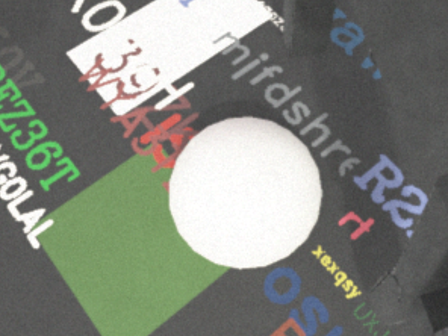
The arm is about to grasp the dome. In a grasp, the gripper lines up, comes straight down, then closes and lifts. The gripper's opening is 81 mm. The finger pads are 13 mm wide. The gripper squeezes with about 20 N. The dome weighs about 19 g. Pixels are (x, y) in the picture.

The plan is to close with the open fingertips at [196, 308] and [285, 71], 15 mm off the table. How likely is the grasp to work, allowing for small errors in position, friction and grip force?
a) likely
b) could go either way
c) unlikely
b
